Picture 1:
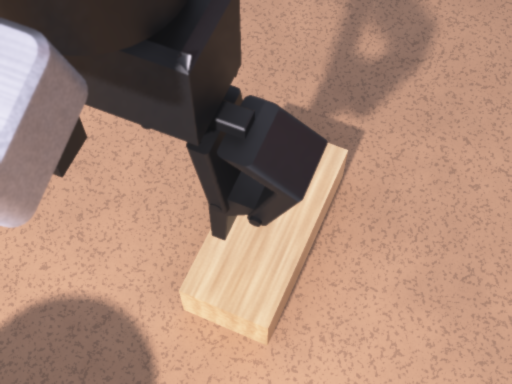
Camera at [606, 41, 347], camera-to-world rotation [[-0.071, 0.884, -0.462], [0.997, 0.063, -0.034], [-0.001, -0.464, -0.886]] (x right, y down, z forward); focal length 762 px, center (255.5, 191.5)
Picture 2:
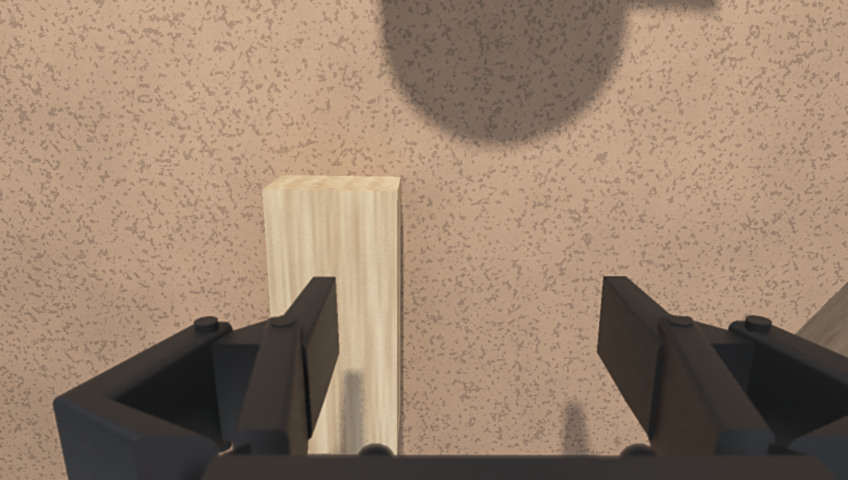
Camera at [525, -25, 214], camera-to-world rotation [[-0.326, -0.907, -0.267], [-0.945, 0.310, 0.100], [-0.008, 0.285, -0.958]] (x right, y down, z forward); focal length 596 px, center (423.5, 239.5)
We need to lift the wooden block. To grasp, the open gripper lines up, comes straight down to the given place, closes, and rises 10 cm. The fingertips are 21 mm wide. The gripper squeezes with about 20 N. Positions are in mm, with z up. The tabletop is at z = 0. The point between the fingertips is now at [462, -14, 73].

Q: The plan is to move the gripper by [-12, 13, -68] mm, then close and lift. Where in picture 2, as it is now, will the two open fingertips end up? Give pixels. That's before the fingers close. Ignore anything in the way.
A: [344, 279] and [523, 279]

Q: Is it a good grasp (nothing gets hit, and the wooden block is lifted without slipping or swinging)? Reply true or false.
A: false

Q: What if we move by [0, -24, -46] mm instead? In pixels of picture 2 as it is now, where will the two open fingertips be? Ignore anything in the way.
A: [426, 236] and [631, 236]

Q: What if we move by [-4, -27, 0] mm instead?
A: [440, 297] and [705, 296]
